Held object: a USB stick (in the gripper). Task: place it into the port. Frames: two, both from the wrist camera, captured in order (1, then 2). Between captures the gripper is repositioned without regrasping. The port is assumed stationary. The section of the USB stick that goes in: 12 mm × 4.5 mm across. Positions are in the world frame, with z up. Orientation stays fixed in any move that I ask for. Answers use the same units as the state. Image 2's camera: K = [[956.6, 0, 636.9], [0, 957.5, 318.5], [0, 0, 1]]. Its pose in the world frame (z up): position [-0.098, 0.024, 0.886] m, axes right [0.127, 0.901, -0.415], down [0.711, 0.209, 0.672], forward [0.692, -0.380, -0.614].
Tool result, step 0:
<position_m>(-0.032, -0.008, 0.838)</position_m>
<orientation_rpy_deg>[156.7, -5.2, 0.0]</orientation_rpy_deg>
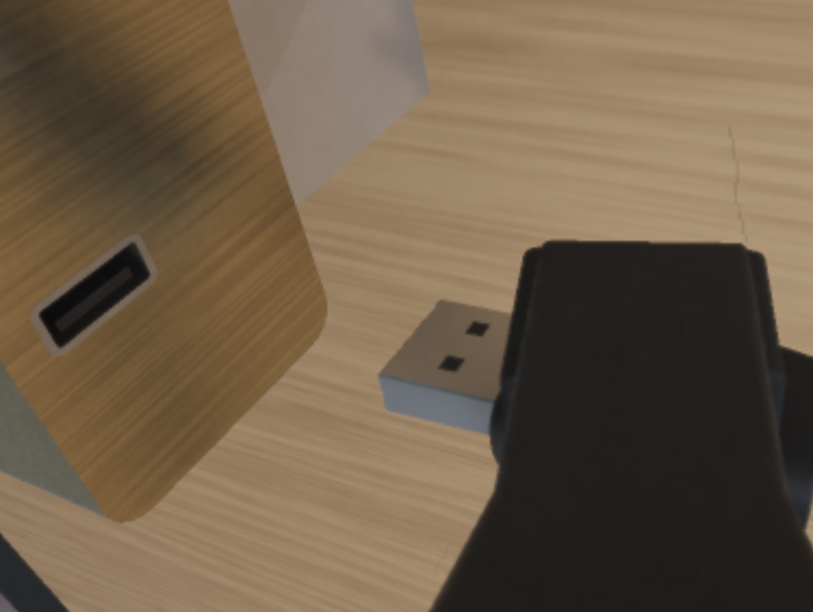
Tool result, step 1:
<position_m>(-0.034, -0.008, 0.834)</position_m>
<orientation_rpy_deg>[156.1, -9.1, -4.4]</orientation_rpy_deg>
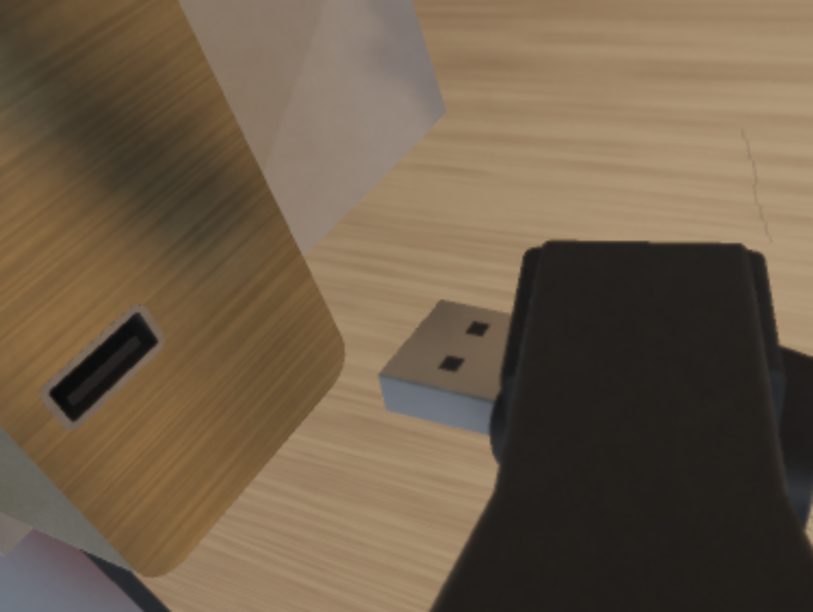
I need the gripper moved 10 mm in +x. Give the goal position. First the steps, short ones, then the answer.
Now at (-0.034, -0.008, 0.834)
Move by (0.010, 0.000, 0.000)
x: -0.034 + 0.010 = -0.024
y: -0.008 + 0.000 = -0.008
z: 0.834 + 0.000 = 0.834
Final answer: (-0.024, -0.008, 0.834)
